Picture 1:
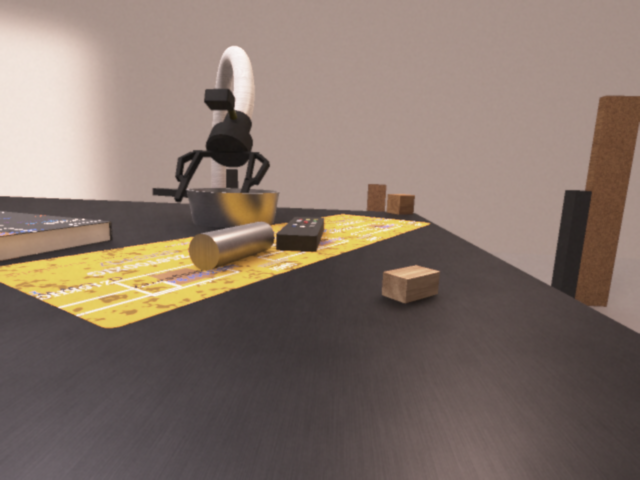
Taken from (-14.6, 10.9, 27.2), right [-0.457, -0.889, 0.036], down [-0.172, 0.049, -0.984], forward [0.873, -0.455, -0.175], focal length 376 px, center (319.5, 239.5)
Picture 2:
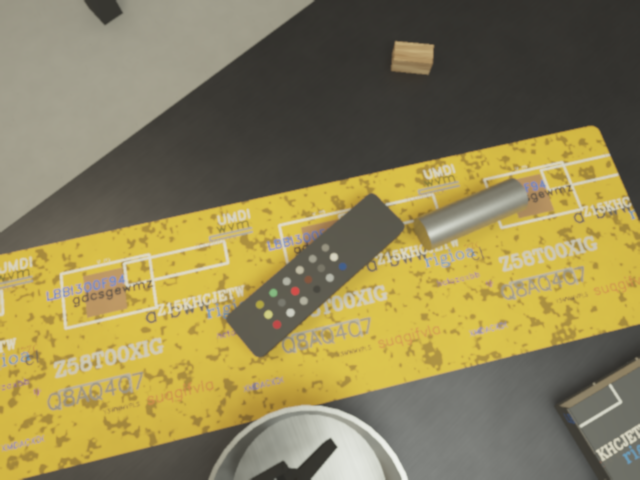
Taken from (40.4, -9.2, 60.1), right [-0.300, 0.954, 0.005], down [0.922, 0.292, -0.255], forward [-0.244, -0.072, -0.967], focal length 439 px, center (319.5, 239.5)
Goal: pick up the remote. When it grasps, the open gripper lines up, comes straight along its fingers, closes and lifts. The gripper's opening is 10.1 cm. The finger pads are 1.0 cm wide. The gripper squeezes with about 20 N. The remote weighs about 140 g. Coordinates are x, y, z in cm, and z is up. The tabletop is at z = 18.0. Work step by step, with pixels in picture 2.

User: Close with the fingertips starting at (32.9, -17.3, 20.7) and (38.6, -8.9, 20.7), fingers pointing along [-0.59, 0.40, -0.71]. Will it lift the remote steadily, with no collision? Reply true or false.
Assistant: Open fingertips: (258, 248) and (326, 336)
Their height above the table: 2.7 cm
Way in: clear.
Between the pads: nothing. They close 0.6 cm short of it.
Answer: false
